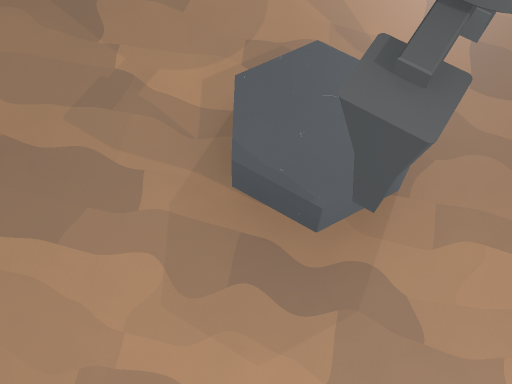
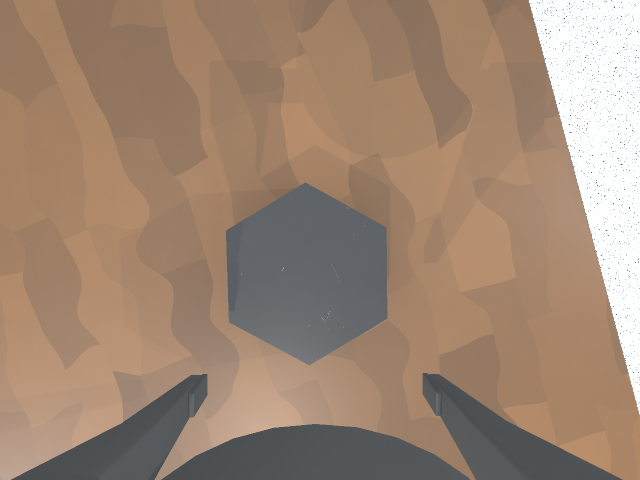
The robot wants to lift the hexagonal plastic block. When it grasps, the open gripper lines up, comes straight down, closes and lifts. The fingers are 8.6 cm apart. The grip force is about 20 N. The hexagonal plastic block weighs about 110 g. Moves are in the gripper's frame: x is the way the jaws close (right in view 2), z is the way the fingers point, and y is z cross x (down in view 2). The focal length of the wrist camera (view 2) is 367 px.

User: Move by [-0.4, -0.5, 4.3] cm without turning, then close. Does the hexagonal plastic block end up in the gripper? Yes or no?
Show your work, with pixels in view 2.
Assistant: Open fingertips: [224, 336] and [390, 336]
Their height above the table: 1.3 cm
Way in: clear.
The fingers overlap it by 1.2 cm from their tips.
They meet a corner or a slope.
That's too steep for friction to hold.
Answer: No

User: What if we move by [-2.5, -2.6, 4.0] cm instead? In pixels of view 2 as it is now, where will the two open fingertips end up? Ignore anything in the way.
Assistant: [181, 298] and [351, 297]
